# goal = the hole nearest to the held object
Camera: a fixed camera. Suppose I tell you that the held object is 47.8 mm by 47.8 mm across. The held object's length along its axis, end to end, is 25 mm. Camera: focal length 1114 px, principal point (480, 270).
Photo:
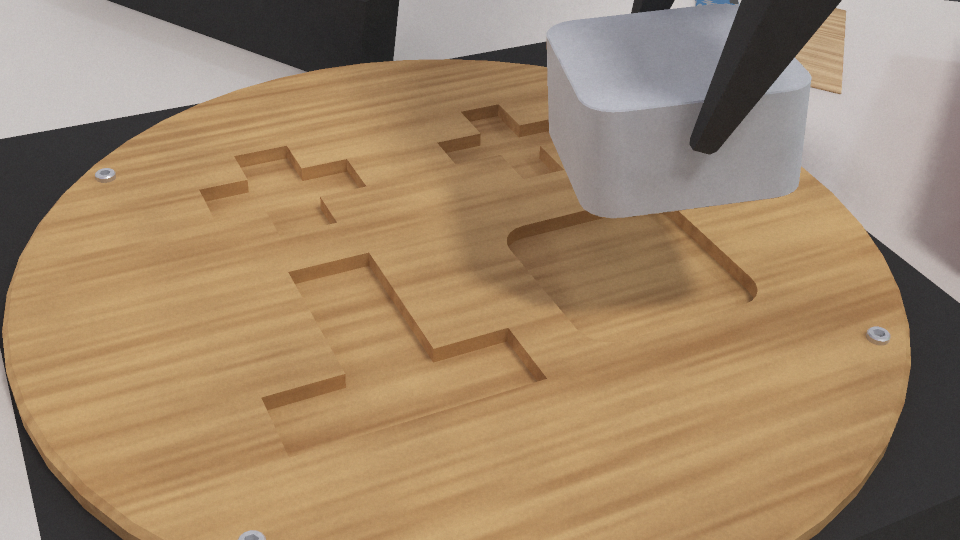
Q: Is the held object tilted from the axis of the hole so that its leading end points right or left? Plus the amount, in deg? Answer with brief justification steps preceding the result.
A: Leading end at (667, 155)
20 mm back along its center line: (670, 73)
If it were straight, that would be at (680, 75)
The difference has a component of 9.9 px left
At about 4.68 px/mm, that's 9.9 / 4.68 = 2.1 mm
Its back end leans asin(2.1 / 20) = 6° that way, so its leading end points right
=> 6° right
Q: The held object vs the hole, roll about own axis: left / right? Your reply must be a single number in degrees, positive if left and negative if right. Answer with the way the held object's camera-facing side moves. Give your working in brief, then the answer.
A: Across its leading end, its midline runs from (563, 168) to (769, 142)
Matched to the hole, that would run from (575, 182) to (753, 128)
So it's rolled about 17° left
=> +17
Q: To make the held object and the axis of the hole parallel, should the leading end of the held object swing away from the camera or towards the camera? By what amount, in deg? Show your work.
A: If it were straight, the held object would be seen about 60° from end-on
It's seen about 61° from end-on
Its back end leans 61 - 60 = 1° away from the camera, so its leading end points towards the camera
=> 1° away
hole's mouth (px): (629, 263)
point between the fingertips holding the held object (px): (664, 95)
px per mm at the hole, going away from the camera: 2.4
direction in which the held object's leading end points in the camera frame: [0.06, 0.82, 0.57]
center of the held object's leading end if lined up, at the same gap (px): (645, 152)
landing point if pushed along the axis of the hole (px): (649, 265)
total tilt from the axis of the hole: 6°
